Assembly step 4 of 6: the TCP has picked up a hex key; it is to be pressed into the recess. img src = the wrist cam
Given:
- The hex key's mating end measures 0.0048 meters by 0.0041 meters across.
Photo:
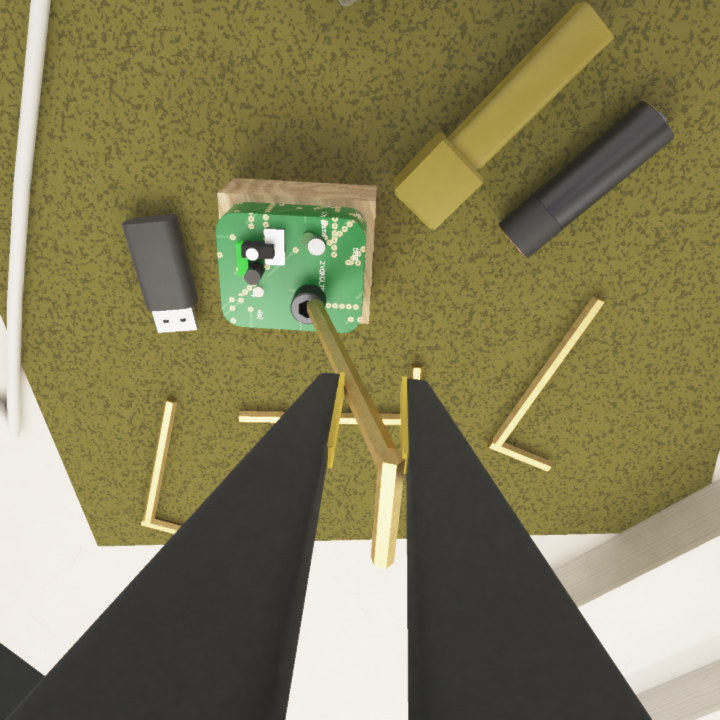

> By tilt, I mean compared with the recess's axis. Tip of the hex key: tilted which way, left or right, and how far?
18° to the left

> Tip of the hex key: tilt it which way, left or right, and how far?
18° to the right

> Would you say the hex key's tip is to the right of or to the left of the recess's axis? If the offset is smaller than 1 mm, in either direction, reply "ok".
Right

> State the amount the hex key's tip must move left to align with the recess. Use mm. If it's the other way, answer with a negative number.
1.5

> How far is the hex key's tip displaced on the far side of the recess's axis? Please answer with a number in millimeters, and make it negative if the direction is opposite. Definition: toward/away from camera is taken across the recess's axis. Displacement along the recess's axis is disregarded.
-2.0

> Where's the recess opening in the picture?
(307, 309)

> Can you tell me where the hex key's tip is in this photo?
(314, 305)

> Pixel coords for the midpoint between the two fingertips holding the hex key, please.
(373, 383)

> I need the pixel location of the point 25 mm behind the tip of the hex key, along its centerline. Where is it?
(335, 349)

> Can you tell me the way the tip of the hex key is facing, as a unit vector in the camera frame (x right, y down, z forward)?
[-0.26, -0.49, 0.83]

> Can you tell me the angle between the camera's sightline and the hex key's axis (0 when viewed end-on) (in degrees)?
28 deg

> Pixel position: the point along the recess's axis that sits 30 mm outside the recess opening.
(290, 362)

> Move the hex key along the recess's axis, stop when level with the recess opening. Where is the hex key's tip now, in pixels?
(314, 304)

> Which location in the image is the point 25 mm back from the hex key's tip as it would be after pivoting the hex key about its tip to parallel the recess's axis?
(301, 348)
